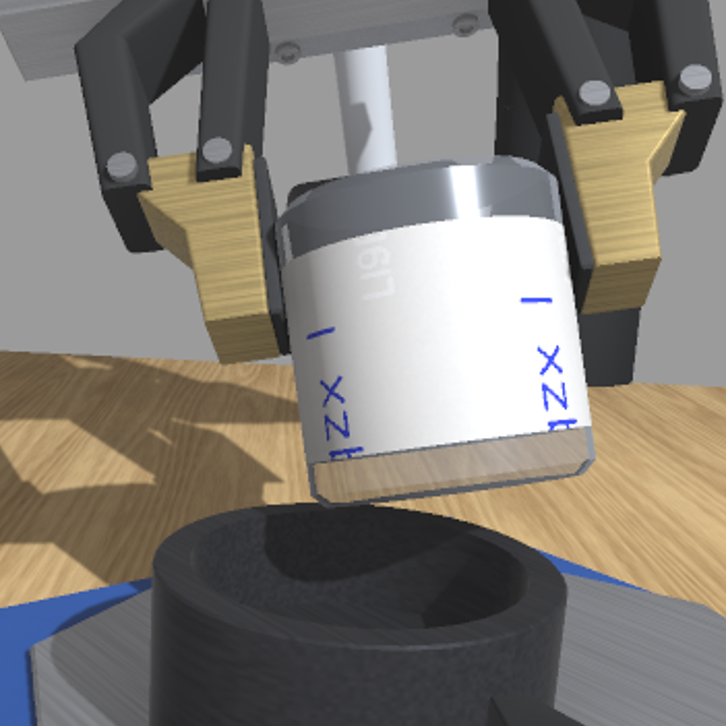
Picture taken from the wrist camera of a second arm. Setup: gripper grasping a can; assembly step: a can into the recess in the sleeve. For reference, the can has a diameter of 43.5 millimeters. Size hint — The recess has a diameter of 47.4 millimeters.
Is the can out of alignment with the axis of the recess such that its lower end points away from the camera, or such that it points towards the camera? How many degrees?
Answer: towards, 14°
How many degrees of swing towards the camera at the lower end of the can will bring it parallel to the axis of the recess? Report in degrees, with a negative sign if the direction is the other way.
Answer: -14
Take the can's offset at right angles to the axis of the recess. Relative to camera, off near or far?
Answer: Far
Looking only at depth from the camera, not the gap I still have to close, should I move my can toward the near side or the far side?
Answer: Toward the near side.
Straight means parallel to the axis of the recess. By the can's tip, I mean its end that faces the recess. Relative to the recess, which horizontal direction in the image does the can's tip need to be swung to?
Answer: Left
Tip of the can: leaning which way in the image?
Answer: Right
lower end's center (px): [452, 490]
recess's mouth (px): [358, 561]
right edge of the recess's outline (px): [529, 577]
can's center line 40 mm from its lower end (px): [417, 233]
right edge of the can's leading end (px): [582, 473]
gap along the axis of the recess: 6.5 mm
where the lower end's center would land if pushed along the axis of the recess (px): [448, 530]
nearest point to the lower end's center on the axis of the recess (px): [361, 517]
